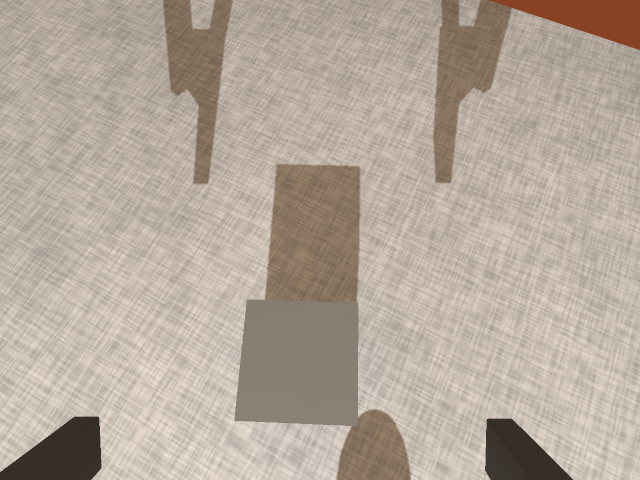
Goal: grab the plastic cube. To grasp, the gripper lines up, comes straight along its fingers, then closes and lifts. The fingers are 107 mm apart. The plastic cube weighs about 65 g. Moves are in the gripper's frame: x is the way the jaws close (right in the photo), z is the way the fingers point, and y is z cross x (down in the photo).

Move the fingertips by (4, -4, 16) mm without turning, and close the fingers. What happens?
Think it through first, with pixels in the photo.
Open fingertips: (140, 401) and (480, 403)
Their height above the table: 54 mm
Way in: clear.
Between the pads: nothing. They close 10 mm short of it.
Answer: The fingers miss it, and close on air.

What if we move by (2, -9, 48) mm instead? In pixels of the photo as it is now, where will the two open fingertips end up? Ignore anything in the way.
(170, 352) and (443, 353)

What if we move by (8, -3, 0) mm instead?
(129, 432) and (516, 435)
